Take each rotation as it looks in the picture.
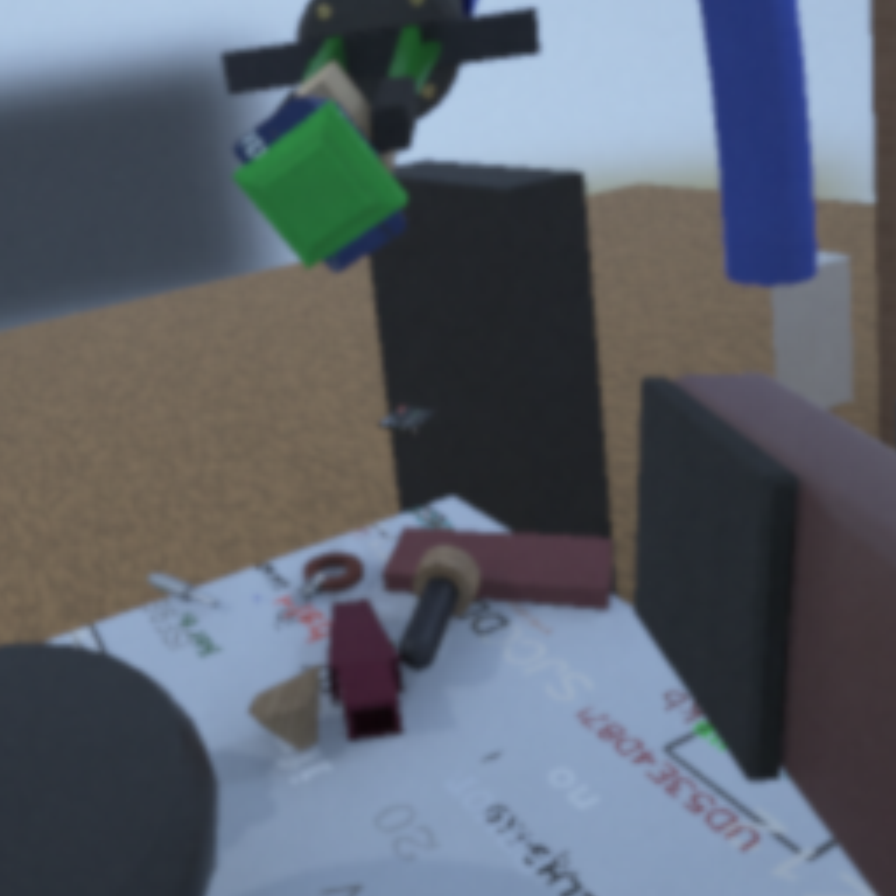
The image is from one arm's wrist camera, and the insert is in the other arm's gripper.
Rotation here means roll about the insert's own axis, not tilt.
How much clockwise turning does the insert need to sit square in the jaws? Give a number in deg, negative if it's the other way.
+30
